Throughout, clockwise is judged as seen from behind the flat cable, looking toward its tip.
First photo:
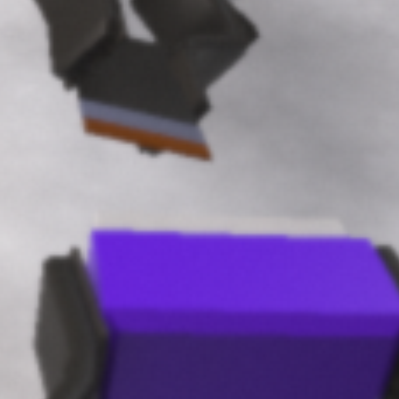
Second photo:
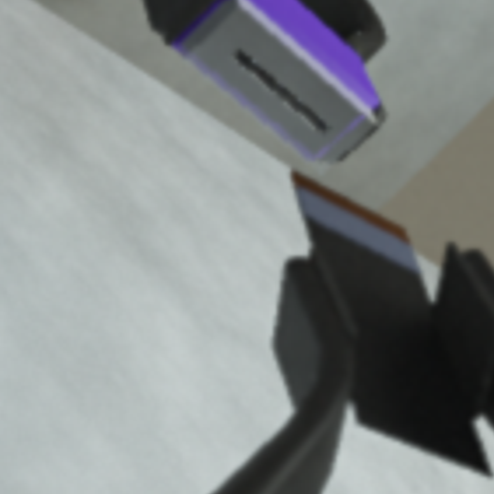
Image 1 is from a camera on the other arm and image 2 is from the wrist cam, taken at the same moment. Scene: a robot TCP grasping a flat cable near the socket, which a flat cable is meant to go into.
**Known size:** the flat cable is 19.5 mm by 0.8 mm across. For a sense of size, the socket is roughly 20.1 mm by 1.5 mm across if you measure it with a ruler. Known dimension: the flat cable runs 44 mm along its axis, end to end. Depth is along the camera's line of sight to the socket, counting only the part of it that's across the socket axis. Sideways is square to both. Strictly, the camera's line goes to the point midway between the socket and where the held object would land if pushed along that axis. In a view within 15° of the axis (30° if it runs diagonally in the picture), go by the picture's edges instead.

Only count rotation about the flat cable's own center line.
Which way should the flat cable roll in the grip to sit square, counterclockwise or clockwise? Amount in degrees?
counterclockwise, 28 degrees
